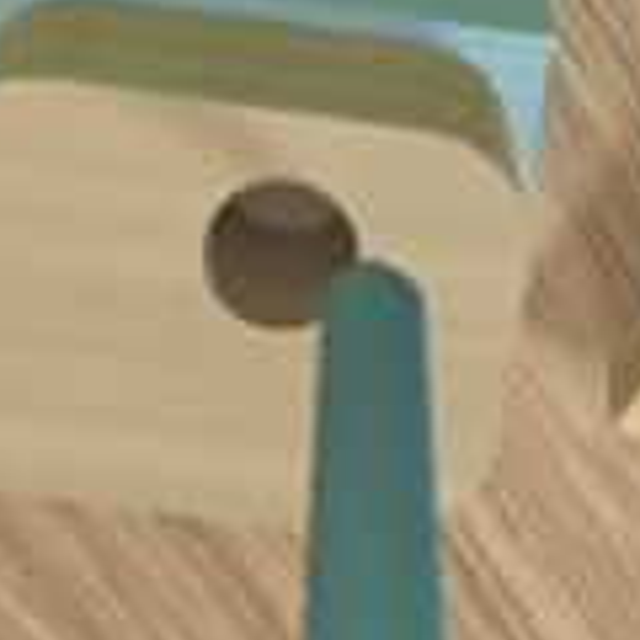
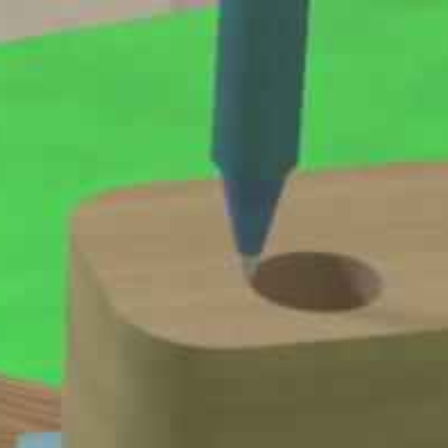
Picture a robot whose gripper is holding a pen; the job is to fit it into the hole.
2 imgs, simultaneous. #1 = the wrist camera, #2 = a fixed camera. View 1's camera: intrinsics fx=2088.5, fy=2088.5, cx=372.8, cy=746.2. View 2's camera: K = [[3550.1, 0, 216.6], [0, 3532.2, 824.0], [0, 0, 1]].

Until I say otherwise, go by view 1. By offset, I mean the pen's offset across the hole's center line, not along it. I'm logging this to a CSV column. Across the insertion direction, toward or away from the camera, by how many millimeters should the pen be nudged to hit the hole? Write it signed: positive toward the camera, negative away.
-1
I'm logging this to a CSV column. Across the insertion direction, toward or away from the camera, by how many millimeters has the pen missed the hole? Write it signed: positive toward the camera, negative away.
1
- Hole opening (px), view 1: (281, 256)
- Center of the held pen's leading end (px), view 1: (373, 258)
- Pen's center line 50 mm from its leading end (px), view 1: (373, 467)
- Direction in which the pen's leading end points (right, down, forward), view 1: [0.00, -0.54, 0.84]
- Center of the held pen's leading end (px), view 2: (247, 280)
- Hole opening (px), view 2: (316, 281)
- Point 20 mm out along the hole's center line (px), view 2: (327, 126)
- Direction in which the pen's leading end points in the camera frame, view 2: [-0.05, 0.82, 0.57]
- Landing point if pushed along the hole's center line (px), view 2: (246, 294)
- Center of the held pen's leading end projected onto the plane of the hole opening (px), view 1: (373, 252)
